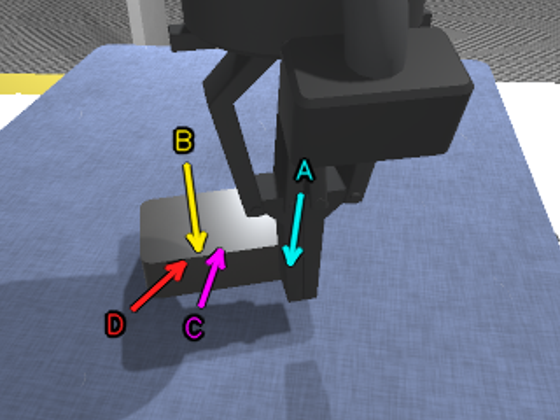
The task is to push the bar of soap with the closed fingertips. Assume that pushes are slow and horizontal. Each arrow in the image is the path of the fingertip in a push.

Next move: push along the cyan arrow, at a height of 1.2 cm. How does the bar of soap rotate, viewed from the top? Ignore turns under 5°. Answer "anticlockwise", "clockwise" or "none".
clockwise
